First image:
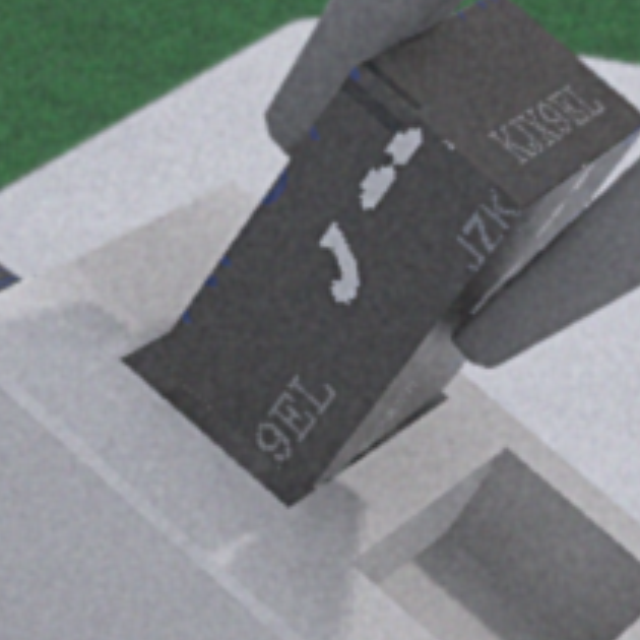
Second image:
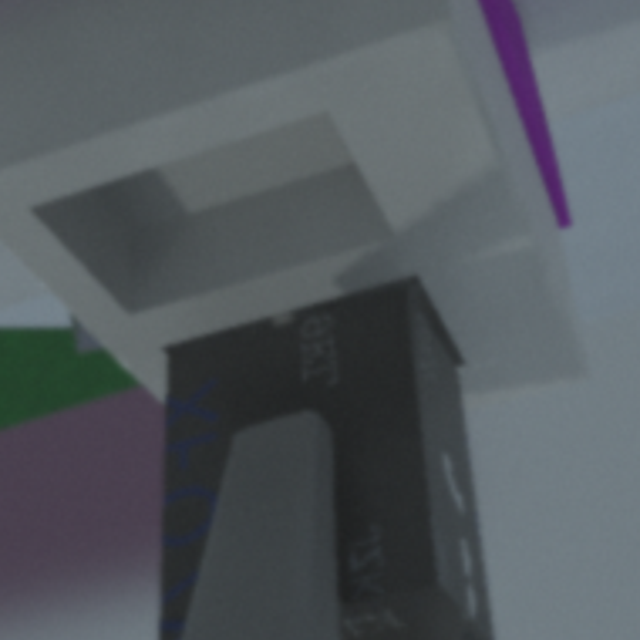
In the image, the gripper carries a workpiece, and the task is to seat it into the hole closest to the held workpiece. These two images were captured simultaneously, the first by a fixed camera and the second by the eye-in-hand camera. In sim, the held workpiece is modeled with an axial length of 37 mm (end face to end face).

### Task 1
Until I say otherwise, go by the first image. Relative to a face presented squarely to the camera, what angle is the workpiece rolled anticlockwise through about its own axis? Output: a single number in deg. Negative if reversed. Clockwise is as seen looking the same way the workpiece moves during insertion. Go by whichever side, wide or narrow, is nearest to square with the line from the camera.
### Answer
-10.3
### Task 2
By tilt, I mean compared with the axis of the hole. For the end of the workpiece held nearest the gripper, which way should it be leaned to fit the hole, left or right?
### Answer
left
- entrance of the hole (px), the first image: (290, 379)
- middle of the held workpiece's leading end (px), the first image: (305, 371)
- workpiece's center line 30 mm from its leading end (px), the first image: (469, 148)
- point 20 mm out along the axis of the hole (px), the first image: (388, 227)
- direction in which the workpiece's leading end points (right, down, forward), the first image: [-0.50, 0.72, 0.48]
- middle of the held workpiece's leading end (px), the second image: (315, 364)
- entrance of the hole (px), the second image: (317, 356)
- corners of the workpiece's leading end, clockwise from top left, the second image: (167, 357), (405, 285), (458, 372), (238, 432)
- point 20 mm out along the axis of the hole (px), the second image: (329, 500)
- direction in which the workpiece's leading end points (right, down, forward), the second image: [-0.05, -0.82, 0.57]
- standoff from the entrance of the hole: 1.8 mm
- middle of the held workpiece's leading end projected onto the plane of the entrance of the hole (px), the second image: (314, 353)
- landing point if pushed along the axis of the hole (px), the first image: (297, 384)
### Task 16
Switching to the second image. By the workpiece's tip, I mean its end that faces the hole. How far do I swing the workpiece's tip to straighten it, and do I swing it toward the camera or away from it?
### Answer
2.5°, toward the camera
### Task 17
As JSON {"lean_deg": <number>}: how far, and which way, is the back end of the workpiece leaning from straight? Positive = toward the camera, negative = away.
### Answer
{"lean_deg": 2.5}
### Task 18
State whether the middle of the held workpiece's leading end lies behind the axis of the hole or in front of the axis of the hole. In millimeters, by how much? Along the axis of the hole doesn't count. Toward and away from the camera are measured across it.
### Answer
in front, 0.8 mm
